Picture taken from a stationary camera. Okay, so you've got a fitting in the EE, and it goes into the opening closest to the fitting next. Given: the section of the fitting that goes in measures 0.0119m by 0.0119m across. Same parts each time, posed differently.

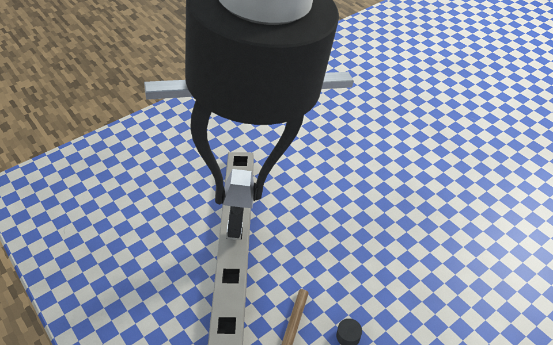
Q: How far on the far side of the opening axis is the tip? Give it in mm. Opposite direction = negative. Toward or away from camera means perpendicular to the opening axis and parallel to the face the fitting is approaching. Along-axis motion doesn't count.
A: -4.2
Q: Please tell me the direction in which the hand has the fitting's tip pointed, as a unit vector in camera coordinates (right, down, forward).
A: [-0.13, 0.68, 0.72]

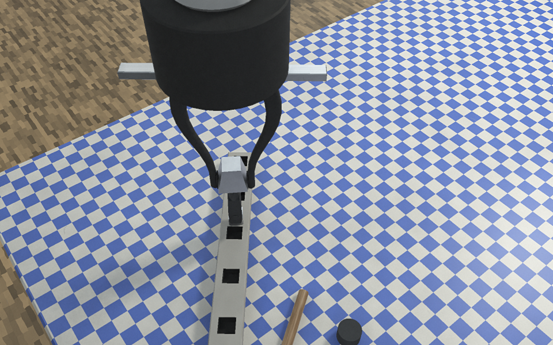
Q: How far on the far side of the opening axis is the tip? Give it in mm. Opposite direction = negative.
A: 10.3
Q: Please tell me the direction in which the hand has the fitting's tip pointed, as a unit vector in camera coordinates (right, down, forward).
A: [0.00, 0.67, 0.75]

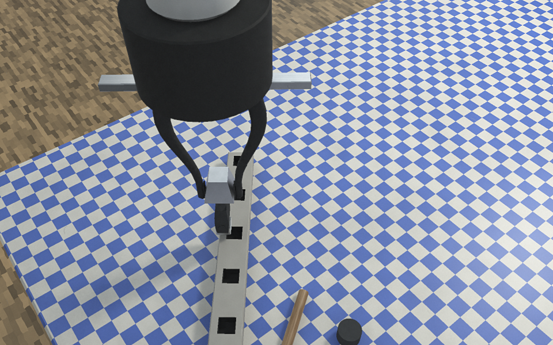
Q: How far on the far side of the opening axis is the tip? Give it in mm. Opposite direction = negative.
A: 2.3
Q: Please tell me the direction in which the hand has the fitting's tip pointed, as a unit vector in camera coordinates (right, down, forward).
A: [-0.01, 0.66, 0.75]

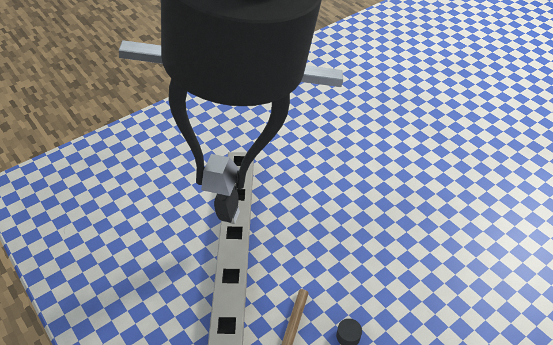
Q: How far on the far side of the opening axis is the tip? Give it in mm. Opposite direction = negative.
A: 0.3
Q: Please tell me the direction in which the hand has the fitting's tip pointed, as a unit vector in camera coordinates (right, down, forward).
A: [0.07, 0.61, 0.79]

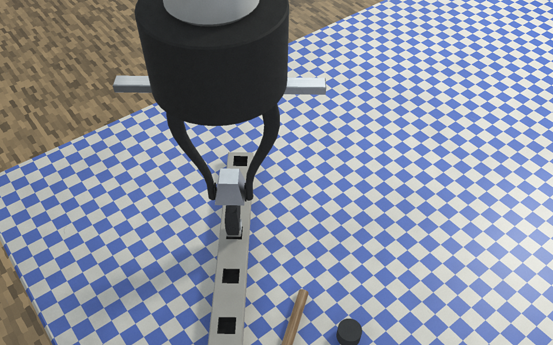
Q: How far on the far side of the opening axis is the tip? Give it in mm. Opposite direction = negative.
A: 0.0
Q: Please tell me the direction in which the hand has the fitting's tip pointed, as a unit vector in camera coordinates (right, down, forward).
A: [0.00, 0.67, 0.75]
